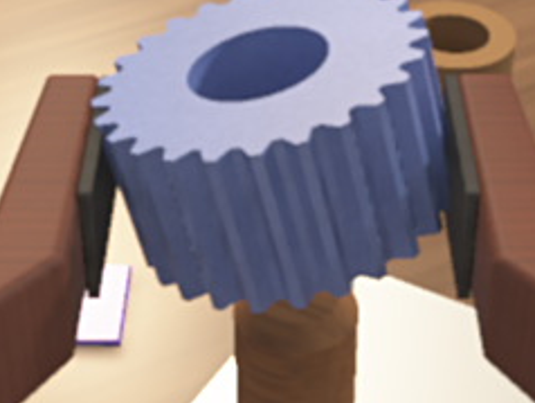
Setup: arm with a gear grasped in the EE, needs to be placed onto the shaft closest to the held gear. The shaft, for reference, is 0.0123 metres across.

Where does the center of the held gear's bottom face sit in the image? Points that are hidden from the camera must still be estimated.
[298, 206]
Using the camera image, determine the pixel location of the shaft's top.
[296, 293]
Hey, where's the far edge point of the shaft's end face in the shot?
[296, 264]
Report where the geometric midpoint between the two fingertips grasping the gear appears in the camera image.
[278, 125]
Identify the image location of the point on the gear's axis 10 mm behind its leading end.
[272, 115]
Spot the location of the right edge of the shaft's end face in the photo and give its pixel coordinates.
[339, 293]
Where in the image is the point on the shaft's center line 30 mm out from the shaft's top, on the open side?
[299, 26]
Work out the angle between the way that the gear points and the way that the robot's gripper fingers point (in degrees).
92
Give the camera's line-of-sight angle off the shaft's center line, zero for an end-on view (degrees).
48
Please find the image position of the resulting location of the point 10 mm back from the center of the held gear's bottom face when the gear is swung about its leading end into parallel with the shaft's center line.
[299, 117]
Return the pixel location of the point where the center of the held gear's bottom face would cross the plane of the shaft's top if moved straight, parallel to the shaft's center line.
[297, 292]
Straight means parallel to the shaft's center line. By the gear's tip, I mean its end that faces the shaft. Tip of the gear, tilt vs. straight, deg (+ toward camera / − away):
4°
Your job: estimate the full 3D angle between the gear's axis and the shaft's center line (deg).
14
